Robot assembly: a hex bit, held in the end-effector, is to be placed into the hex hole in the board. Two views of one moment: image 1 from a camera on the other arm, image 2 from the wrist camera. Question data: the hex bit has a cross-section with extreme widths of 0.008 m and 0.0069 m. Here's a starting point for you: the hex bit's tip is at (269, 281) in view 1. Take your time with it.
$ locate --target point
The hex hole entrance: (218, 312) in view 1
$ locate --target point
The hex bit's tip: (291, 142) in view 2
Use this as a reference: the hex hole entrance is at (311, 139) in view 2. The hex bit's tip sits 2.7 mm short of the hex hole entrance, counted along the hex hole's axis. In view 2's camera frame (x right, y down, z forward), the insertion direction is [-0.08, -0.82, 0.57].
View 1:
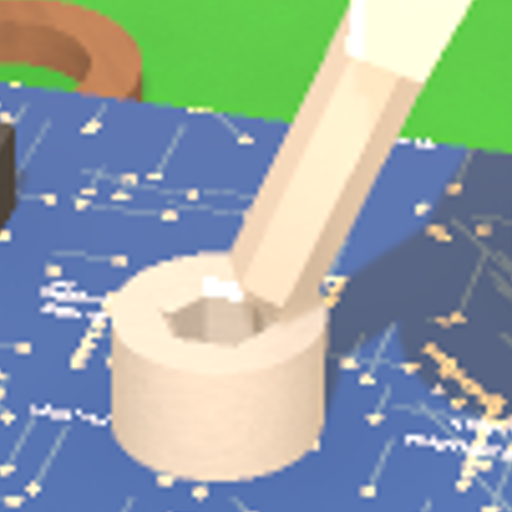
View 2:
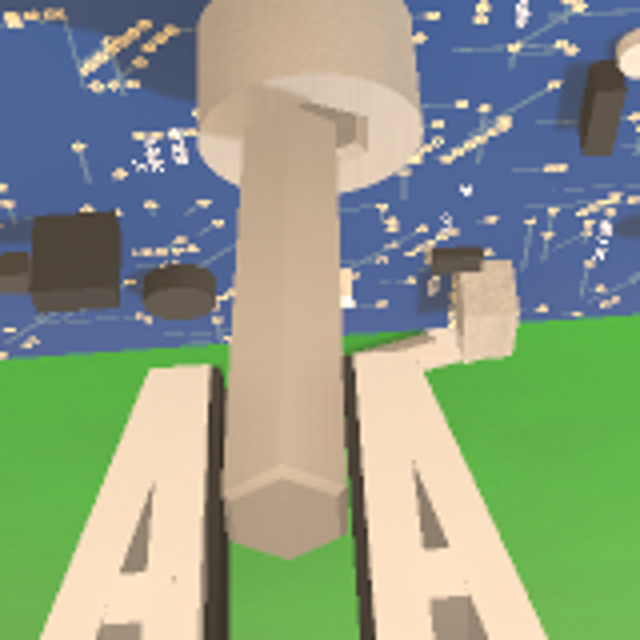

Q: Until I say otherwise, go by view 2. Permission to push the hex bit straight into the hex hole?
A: Not yet. Swing the hex bit's tail end 22° farther from the camera, pivoting on its tip. Move the hex bit 1.6 mm right and 3.9 mm farther from the camera. Then slide it straight in.
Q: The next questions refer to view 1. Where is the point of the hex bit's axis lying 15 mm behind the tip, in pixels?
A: (340, 138)
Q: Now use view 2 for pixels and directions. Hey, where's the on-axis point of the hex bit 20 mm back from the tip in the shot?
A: (288, 320)
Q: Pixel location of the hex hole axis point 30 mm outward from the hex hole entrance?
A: (332, 506)
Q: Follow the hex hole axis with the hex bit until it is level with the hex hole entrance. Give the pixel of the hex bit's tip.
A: (289, 113)
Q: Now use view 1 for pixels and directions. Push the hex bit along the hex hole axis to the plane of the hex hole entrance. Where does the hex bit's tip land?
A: (268, 309)
